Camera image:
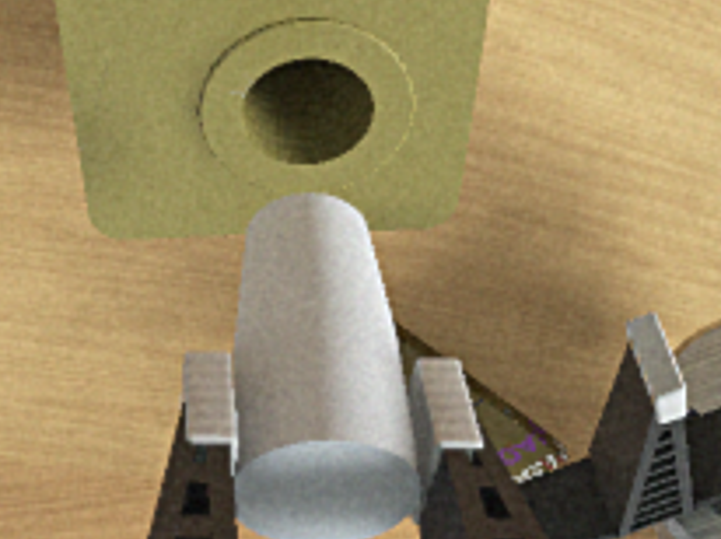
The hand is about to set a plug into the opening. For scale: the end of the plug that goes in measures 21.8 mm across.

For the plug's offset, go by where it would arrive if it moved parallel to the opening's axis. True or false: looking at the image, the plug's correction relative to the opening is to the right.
True

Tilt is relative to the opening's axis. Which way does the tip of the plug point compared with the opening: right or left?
Right

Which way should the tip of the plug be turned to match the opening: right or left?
Left
